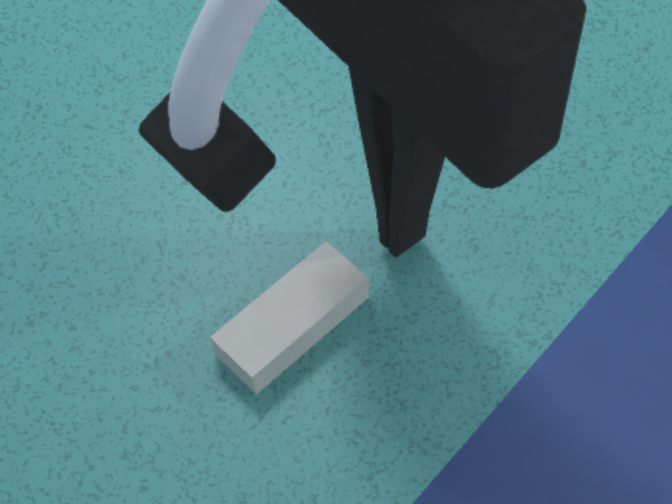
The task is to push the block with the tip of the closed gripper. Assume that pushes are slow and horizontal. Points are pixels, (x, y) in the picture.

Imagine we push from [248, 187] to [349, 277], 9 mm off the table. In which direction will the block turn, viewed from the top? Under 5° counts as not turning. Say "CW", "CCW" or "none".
CW
